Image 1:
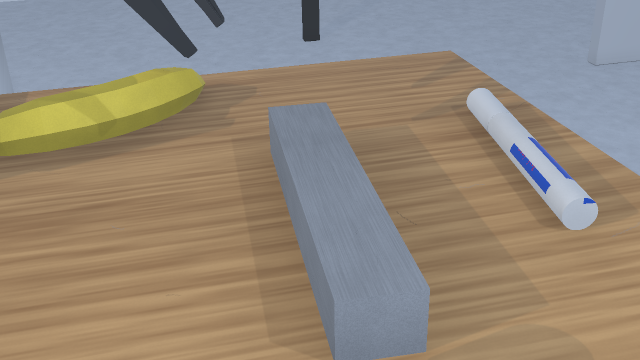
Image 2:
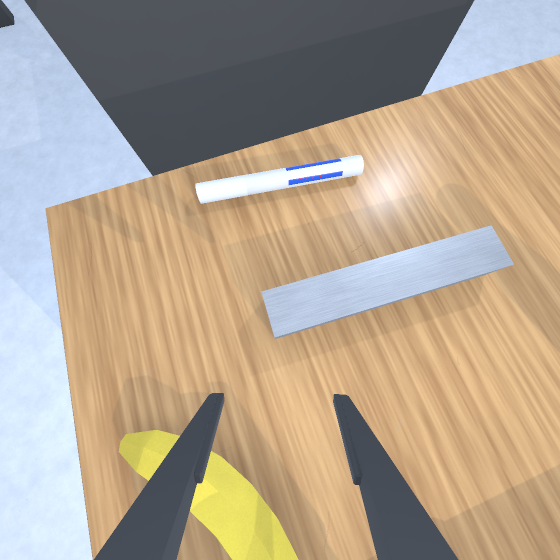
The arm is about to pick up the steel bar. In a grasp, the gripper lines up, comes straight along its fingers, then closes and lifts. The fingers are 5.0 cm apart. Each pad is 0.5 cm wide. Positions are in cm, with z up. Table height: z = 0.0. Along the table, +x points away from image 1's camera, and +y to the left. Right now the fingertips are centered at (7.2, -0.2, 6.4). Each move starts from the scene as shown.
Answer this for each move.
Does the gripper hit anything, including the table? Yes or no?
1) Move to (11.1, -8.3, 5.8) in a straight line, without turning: No
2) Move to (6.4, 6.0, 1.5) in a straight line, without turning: Yes
